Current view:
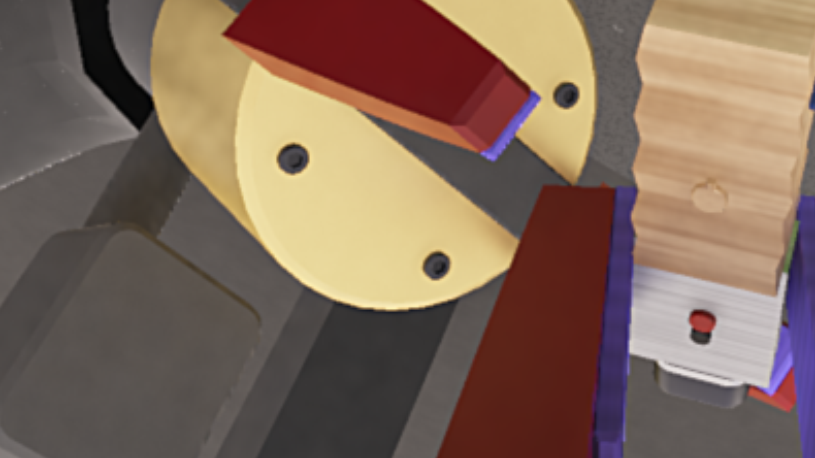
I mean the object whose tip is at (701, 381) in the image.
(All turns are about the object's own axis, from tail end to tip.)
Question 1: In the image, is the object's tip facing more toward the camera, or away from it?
away
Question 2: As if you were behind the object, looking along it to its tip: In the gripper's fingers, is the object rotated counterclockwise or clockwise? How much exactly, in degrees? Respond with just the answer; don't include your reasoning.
13° clockwise
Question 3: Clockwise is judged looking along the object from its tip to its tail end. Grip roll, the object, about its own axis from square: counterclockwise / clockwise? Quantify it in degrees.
13° counterclockwise
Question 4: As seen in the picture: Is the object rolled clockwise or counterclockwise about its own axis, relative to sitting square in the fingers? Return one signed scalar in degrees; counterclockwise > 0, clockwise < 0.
-13
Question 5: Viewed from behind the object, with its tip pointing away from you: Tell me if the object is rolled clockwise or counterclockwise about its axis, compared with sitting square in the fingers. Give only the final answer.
clockwise
